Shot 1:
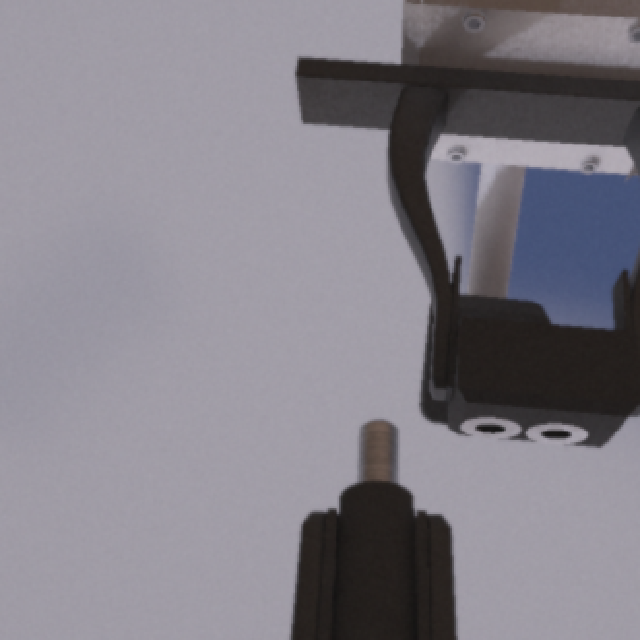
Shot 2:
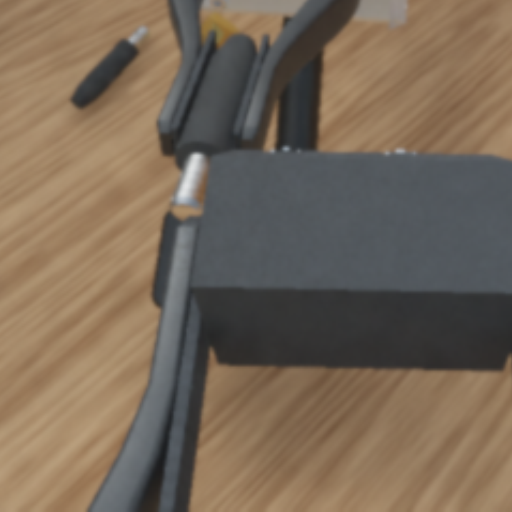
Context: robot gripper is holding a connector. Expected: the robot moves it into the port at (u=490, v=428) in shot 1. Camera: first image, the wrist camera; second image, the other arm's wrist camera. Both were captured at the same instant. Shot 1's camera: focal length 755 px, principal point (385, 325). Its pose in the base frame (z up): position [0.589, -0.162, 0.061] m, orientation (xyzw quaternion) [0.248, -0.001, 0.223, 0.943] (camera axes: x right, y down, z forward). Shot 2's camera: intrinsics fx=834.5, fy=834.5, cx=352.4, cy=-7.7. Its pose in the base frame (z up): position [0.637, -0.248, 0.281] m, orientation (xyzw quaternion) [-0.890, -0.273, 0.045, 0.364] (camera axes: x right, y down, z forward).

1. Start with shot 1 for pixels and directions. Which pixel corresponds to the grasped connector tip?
(378, 426)
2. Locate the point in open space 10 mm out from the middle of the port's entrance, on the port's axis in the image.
(489, 480)
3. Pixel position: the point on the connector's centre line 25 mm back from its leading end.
(374, 608)
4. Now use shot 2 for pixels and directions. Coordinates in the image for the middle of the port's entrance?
(290, 176)
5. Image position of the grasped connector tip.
(184, 212)
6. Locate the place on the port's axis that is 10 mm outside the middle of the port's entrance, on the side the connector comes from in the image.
(296, 103)
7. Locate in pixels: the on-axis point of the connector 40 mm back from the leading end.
(237, 56)
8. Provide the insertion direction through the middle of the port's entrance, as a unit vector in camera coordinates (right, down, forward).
[-0.02, 0.74, -0.67]
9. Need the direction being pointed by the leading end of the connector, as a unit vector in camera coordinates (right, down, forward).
[-0.09, 0.55, -0.83]
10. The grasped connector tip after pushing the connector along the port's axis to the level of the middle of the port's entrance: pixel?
(169, 304)
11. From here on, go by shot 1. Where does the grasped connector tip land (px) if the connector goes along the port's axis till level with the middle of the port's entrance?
(388, 331)
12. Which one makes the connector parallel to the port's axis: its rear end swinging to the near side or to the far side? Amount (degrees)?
far side, 14 degrees
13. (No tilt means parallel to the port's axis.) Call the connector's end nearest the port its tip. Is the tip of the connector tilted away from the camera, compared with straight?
Yes
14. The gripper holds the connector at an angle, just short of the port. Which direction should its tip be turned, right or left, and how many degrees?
Right, 5 degrees
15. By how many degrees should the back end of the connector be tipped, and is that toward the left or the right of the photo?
5°, toward the left.
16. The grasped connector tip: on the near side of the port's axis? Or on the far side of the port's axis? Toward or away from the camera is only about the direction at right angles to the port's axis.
near side
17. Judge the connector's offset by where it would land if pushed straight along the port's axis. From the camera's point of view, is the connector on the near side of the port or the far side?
The near side.
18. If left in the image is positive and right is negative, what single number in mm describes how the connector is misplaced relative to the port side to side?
+18 mm
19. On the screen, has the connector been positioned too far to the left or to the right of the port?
It has been positioned too far to the left.
